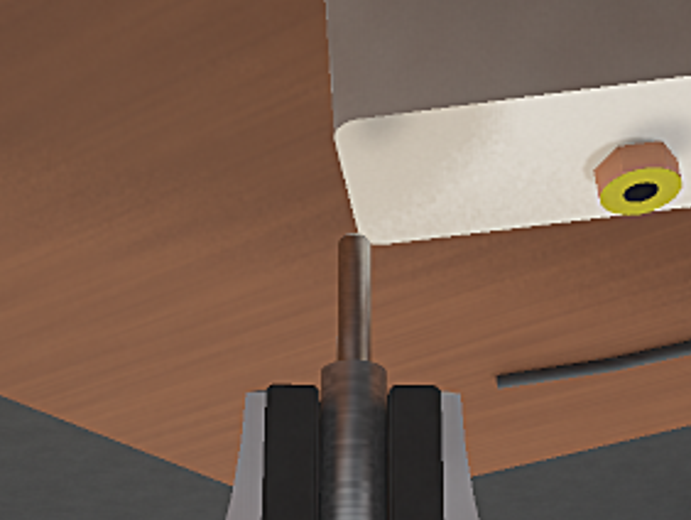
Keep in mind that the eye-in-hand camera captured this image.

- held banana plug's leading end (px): (354, 238)
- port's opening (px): (640, 192)
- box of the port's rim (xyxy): [622, 181, 658, 202]
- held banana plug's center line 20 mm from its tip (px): (353, 388)
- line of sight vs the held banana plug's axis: 60°
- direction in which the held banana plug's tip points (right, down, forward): [-0.01, -0.95, 0.32]
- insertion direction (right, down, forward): [-0.08, -0.93, 0.35]
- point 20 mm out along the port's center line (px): (667, 332)

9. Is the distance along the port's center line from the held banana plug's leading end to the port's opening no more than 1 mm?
no
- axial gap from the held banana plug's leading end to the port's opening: 5 mm
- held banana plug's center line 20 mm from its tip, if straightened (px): (365, 385)
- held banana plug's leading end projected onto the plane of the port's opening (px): (352, 206)

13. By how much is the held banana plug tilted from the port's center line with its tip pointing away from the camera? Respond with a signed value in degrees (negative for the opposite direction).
-1

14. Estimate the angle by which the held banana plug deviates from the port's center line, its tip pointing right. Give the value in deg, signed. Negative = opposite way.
4

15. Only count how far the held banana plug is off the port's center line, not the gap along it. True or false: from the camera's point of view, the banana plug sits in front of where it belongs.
True

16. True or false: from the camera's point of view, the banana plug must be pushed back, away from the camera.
True
